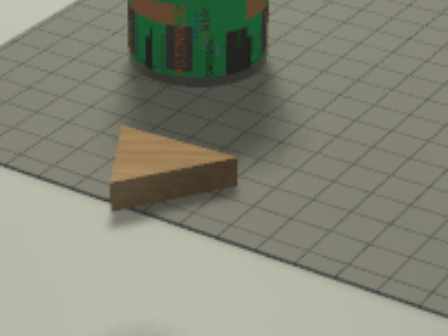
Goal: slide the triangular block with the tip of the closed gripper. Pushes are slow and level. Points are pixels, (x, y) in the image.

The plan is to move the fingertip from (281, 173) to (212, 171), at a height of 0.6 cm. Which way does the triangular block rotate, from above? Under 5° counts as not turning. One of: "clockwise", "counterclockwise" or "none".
none
